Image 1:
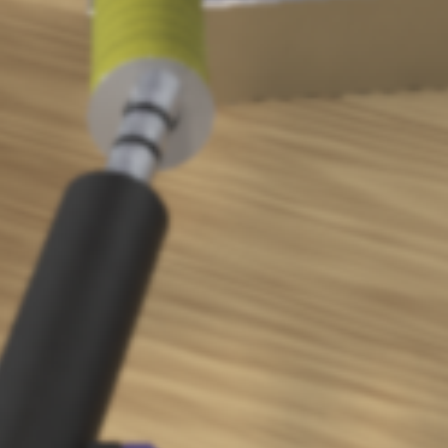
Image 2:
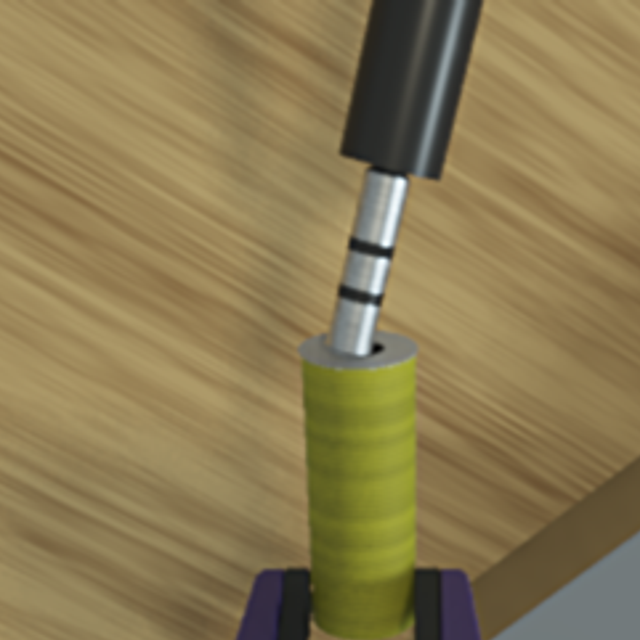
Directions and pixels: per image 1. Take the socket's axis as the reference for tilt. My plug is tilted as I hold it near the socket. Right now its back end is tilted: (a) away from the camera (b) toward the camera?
a
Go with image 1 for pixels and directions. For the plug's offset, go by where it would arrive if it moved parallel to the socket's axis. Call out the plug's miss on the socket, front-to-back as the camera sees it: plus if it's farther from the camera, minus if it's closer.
-3 mm
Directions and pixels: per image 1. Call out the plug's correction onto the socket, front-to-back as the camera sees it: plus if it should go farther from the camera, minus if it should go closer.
+3 mm
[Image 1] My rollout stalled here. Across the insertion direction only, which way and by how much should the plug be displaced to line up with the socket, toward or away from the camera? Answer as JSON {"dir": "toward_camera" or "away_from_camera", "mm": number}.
{"dir": "away_from_camera", "mm": 3}
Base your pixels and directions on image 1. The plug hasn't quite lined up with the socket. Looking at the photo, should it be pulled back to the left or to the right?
It should be pulled back to the left.
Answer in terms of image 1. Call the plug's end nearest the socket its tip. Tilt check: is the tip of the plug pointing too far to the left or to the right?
right
